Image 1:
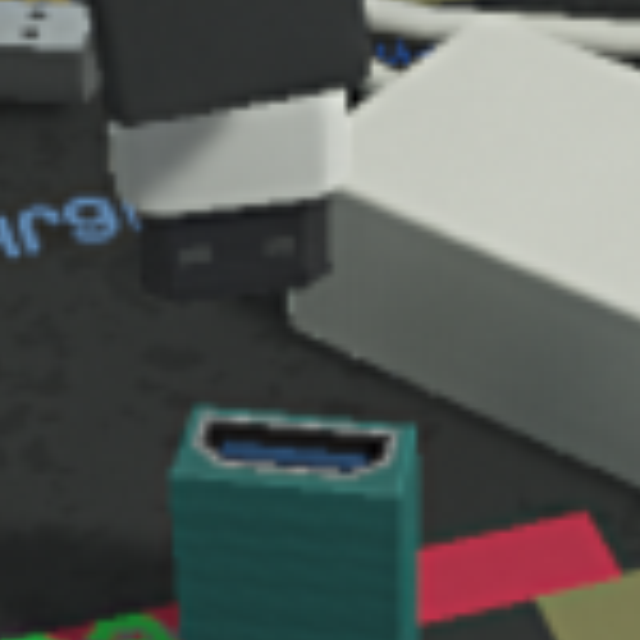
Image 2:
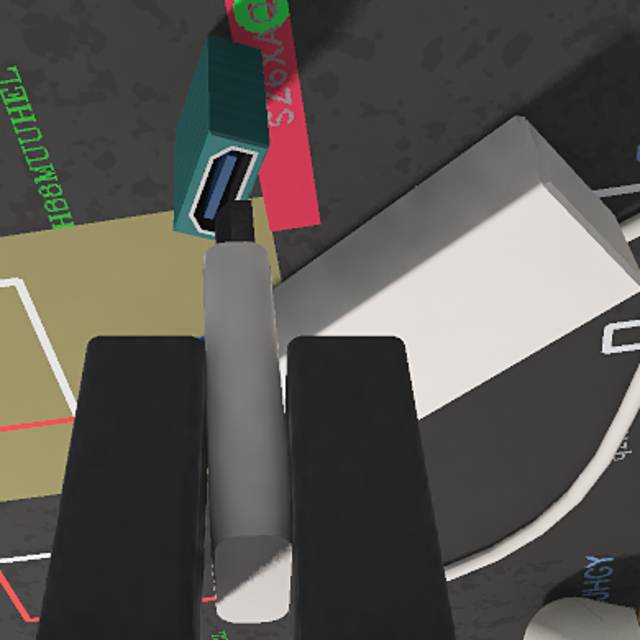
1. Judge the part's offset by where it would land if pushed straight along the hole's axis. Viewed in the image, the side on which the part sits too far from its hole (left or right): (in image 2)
Right
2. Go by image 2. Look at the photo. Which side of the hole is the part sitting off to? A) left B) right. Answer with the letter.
B
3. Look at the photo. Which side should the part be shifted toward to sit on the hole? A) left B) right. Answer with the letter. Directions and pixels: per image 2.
A
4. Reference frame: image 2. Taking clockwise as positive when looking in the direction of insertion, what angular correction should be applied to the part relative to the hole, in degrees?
18°
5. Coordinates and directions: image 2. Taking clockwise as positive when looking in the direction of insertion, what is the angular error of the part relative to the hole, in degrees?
-18°
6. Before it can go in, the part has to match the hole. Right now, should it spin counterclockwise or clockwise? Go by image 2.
clockwise
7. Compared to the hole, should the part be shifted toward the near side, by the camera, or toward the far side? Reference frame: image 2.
Toward the far side, 3.5 mm.
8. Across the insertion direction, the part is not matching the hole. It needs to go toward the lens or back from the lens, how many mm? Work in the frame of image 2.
Back from the lens, 3.5 mm.
